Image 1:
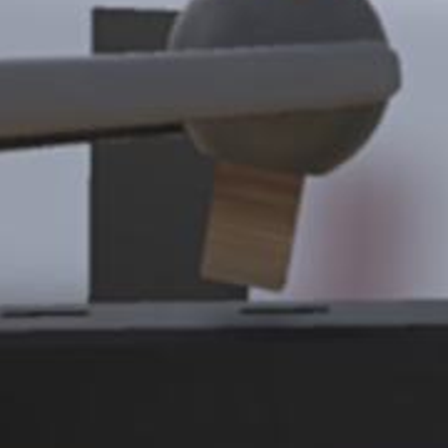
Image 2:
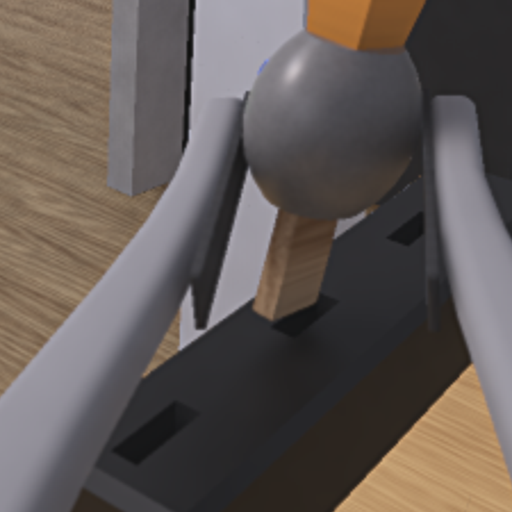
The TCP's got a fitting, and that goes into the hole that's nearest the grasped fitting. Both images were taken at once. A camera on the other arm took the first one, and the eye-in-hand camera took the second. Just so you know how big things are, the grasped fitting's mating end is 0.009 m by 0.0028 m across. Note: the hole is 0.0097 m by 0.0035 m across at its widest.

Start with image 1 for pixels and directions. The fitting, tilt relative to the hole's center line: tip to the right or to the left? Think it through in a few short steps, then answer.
Tip at [243, 282]
20 mm back along its center line: [275, 98]
If it were straight, that would be at [235, 93]
The difference has a component of 39.6 px to the right
At about 9.64 px/mm, that's 39.6 / 9.64 = 4.1 mm
Its tail end leans asin(4.1 / 20) = 12° that way, so its tip points to the left
Answer: Left
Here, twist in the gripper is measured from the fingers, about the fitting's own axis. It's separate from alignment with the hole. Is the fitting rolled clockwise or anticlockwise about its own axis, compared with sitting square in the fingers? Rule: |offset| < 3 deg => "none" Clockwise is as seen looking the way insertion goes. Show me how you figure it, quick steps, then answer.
Across its tip, its midline runs from [204, 273] to [281, 290]
Square in the fingers, that would run from [205, 279] to [279, 284]
So it's rolled about 30° clockwise
Answer: Clockwise
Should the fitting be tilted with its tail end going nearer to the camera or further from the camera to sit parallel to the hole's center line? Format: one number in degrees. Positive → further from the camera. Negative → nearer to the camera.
+8
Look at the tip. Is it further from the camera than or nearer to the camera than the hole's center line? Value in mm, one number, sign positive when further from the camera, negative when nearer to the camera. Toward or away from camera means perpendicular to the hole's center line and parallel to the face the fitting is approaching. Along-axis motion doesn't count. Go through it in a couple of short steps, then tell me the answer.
Image 1: tip at [243, 282], hole at [284, 310]
Image 2: tip at [284, 306], hole at [305, 314]
Let g be the gap along the axis, d the offset away from image 1's camera, and s the offset to the right in image 1
s ≈ -4.3 mm
In image 1 it looks 3.2 mm out along the axis: 0.99 g + 0.16 d = 3.2
In image 2 it looks -2.5 mm across the axis (right is positive): -0.9 d + 0.43 s = -2.5
Solving: g = 3.1 mm, d = 0.7 mm
Answer: +0.7
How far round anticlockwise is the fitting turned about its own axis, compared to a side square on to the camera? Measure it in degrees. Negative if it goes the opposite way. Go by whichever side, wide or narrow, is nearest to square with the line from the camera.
-8
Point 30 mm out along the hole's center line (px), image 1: [274, 25]
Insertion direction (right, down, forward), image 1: [0.02, 0.99, 0.17]
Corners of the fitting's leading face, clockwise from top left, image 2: [253, 310], [296, 293], [314, 303], [272, 321]
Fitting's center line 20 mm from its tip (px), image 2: [327, 143]
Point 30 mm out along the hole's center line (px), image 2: [316, 77]
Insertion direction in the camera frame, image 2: [-0.04, 0.96, 0.29]
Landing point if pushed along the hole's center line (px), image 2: [283, 330]
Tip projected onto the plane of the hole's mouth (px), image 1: [244, 311]
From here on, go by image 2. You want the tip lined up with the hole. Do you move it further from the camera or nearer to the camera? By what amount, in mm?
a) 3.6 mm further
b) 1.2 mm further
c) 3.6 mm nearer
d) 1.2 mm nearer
a
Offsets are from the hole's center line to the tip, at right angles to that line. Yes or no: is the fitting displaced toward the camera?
Yes
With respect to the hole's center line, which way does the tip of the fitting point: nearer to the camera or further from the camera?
Nearer
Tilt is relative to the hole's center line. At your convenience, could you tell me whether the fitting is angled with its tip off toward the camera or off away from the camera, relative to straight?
Toward
